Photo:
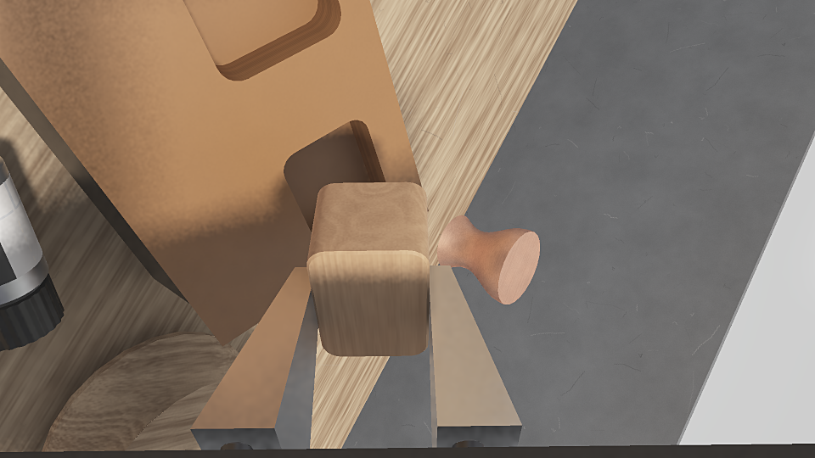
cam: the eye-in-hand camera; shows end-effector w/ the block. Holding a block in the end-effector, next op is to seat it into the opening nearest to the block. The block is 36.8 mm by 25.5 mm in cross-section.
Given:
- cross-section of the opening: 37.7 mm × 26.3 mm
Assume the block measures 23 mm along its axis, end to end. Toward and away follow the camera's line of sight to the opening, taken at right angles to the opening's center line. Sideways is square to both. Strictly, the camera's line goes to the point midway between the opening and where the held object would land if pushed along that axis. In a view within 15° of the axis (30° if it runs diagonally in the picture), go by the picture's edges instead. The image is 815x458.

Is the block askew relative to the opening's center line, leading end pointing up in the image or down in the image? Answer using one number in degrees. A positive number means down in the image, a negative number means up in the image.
-32

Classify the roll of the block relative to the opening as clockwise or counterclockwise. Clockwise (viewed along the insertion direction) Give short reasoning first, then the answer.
Across its leading end, its midline runs from [326, 238] to [424, 237]
Matched to the opening, that would run from [328, 246] to [423, 230]
So it's rolled about 12° clockwise
So: Clockwise

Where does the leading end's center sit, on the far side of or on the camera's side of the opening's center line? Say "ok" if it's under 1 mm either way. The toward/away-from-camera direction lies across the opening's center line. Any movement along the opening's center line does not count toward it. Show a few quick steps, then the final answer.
Leading end at [375, 238], opening at [343, 191]
Gap along the axis ≈ 24.7 mm
Pushed straight in, it lands at [329, 194]
Its miss has a component of 7.7 px towards the camera
Scale that way ≈ 2.77 px/mm
Offset = 7.7 / 2.77 = 2.8 mm
So: Camera's side

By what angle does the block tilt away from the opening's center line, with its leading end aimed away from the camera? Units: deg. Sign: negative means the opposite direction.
13

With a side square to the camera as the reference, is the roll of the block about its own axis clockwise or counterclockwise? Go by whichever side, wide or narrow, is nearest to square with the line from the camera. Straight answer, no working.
Counterclockwise
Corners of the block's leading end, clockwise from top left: [318, 183], [424, 182], [423, 284], [333, 285]
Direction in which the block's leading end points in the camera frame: [0.00, -0.69, 0.72]
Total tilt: 34°
